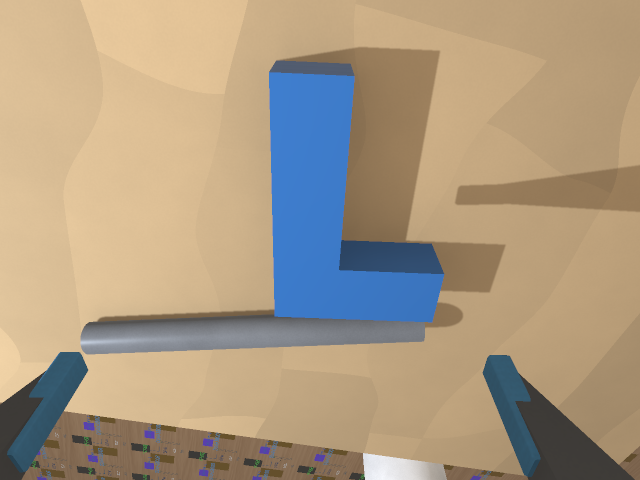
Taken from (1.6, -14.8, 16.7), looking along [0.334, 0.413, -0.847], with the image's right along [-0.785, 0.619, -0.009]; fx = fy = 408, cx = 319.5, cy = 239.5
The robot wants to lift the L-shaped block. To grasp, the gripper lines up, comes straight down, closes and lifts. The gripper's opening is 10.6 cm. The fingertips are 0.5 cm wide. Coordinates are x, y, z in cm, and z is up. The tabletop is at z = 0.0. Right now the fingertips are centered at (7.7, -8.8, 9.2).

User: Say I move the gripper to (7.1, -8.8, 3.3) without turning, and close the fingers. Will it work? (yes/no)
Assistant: no

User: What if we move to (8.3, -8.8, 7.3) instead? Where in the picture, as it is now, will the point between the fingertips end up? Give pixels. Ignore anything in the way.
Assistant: (273, 322)

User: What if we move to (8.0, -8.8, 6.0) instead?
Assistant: (285, 291)

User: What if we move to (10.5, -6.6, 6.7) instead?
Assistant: (269, 373)
